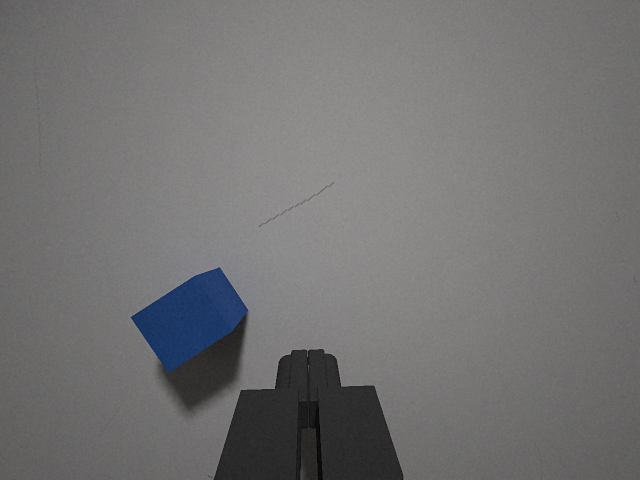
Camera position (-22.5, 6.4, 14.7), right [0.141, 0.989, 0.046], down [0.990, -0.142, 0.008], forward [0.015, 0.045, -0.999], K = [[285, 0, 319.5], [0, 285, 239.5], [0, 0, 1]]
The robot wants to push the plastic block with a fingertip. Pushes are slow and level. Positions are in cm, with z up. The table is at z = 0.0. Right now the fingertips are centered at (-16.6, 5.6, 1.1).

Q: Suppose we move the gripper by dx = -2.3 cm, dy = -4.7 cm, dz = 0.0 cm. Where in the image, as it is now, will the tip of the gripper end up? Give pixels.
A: (203, 330)

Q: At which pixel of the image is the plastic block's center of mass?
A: (197, 313)

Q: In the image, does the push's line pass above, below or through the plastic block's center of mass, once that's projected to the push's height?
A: Below it

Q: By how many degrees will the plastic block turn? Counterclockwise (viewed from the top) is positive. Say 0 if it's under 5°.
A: -32

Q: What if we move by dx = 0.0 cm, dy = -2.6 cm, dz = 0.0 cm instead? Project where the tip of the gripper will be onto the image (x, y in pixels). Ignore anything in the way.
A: (254, 369)

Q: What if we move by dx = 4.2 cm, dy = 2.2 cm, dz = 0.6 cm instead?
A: (368, 447)
